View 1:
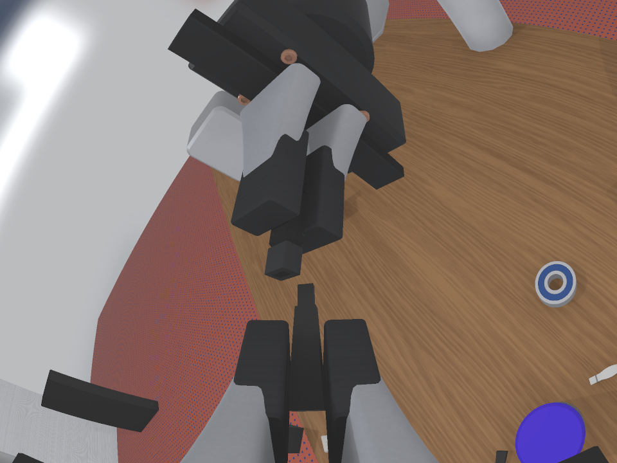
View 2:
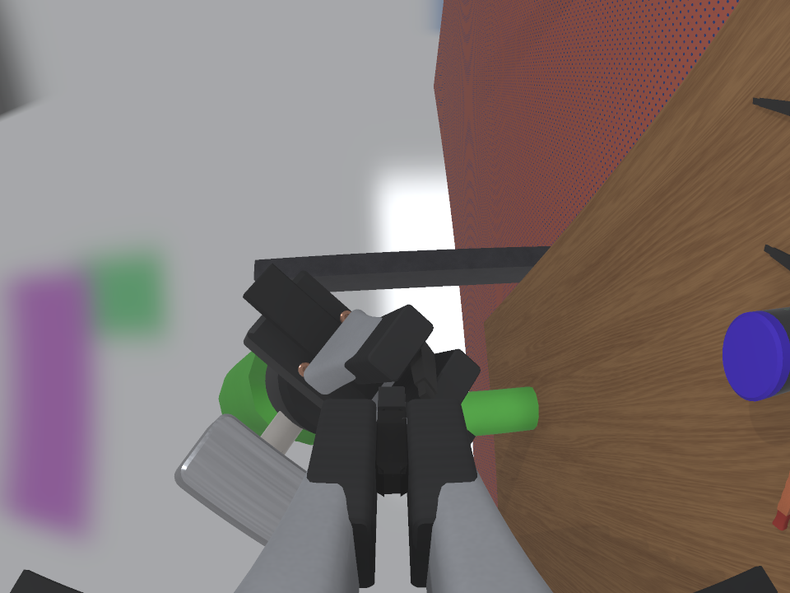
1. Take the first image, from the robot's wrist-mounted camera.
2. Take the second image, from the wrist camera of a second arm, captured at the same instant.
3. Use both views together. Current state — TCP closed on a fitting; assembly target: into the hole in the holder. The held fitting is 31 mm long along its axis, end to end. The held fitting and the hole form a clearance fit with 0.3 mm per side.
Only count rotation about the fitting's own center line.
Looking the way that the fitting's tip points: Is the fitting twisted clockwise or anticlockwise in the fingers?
anticlockwise
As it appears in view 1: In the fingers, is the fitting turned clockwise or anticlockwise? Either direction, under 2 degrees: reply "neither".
anticlockwise
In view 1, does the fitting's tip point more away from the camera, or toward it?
away
